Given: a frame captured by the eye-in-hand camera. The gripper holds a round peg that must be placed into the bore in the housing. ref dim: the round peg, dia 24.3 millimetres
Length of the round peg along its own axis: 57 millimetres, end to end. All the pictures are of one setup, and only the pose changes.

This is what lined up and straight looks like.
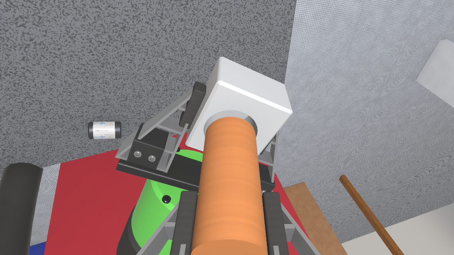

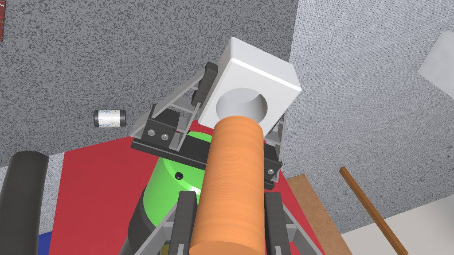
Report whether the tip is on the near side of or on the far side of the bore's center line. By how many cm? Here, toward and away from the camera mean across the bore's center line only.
far side, 0.4 cm

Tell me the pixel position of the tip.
x=238, y=135

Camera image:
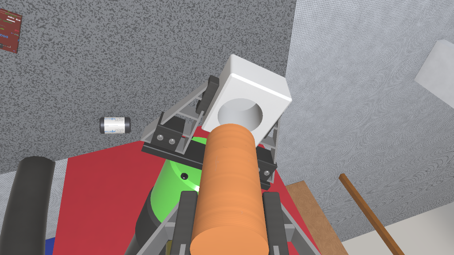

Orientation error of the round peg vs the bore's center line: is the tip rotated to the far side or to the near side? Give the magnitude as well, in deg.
far side, 9 degrees

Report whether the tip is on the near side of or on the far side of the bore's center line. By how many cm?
near side, 0.4 cm

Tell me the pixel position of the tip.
x=230, y=144

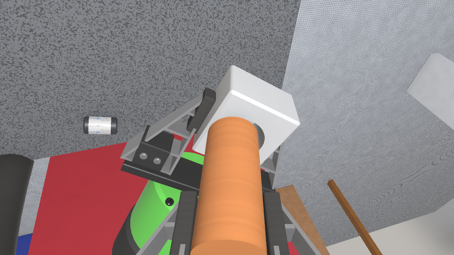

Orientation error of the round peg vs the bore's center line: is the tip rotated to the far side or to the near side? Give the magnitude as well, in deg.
0 degrees

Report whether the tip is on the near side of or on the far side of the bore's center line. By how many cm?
near side, 0.5 cm

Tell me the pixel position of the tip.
x=232, y=136

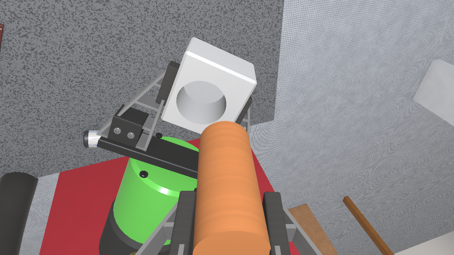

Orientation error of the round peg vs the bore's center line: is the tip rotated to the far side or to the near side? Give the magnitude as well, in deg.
far side, 1 degree

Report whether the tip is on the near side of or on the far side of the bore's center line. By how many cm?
far side, 0.8 cm

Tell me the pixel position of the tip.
x=224, y=141

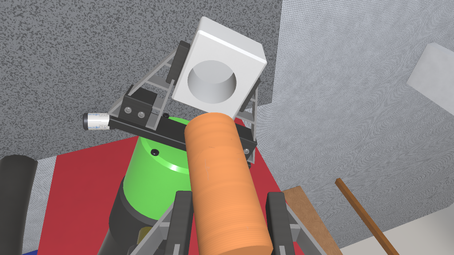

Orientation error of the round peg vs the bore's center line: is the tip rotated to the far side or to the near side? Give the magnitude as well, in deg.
near side, 8 degrees

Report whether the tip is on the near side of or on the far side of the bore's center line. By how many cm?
far side, 0.8 cm

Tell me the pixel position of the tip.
x=210, y=131

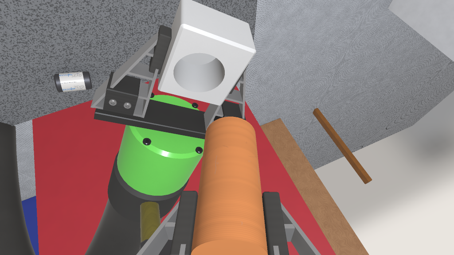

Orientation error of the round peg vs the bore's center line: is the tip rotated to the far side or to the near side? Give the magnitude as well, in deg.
far side, 13 degrees

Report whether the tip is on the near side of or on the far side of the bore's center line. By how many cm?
far side, 1.2 cm

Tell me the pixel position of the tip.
x=230, y=136

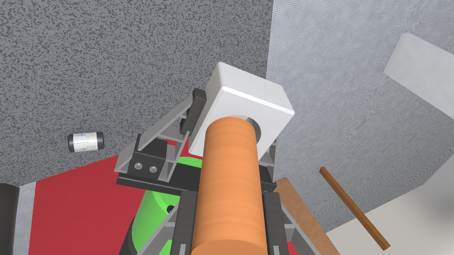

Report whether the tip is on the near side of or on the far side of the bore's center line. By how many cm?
near side, 0.2 cm

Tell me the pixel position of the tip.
x=230, y=136
